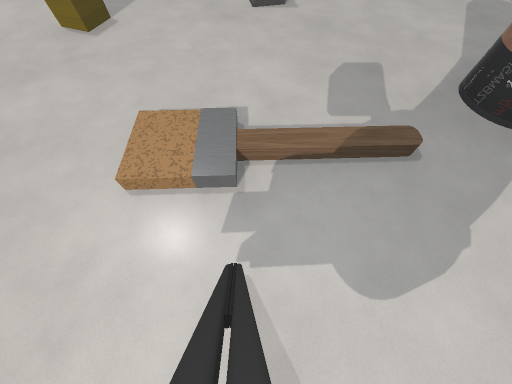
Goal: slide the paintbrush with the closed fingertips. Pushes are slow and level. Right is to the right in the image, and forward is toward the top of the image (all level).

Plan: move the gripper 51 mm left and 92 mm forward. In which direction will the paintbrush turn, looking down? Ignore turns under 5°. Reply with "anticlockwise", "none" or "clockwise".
clockwise

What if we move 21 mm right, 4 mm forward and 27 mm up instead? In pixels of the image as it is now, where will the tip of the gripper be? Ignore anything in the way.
[283, 241]

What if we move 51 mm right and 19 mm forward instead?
[331, 232]

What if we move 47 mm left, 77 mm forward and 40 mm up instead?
[143, 95]
